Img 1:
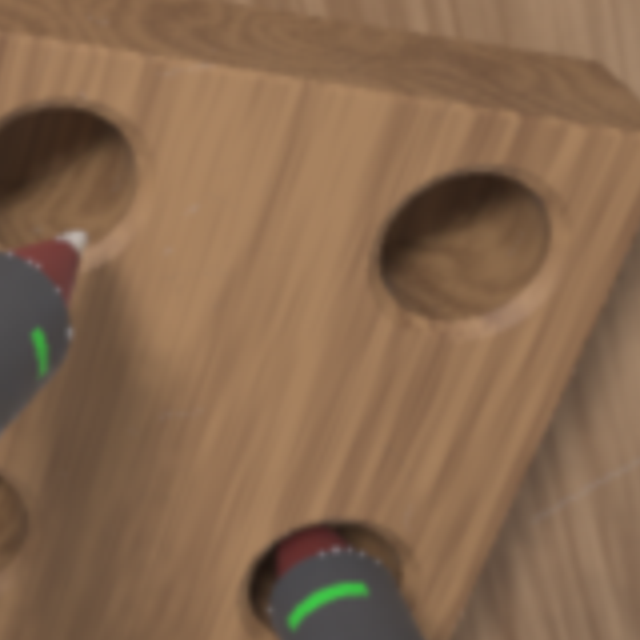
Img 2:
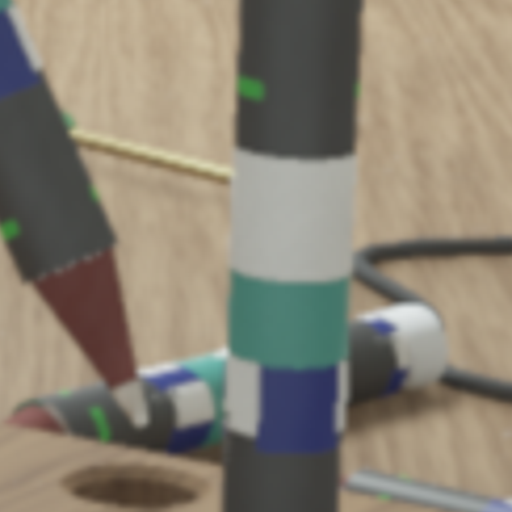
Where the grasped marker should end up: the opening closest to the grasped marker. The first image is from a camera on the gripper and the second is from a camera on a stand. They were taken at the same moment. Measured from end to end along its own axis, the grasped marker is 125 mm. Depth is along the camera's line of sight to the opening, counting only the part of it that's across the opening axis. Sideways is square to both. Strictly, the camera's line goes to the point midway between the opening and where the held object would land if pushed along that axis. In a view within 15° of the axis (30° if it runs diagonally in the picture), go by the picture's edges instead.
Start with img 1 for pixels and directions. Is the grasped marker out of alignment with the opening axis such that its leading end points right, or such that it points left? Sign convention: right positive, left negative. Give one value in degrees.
25
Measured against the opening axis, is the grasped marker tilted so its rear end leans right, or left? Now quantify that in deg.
Left, 25°
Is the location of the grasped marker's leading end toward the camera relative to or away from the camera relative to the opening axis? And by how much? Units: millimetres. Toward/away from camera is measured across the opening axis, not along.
Away, 1.6 mm
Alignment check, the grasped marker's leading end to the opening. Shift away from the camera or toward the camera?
Toward
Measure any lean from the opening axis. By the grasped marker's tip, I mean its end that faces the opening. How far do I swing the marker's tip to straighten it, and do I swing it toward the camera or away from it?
15°, toward the camera
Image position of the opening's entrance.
(55, 190)
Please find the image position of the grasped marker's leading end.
(79, 238)
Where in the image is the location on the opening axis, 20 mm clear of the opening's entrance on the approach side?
(85, 273)
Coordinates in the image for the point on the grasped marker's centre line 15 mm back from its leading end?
(28, 289)
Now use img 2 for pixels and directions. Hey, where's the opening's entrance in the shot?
(135, 485)
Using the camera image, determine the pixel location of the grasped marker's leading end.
(142, 424)
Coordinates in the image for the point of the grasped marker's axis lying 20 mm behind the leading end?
(83, 291)
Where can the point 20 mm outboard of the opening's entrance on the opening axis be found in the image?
(139, 348)
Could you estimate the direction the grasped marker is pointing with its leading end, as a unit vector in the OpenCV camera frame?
[0.38, 0.89, 0.23]
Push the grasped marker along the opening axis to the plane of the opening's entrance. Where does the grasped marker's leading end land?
(141, 489)
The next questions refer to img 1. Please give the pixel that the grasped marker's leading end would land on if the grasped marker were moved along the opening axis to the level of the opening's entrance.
(65, 200)
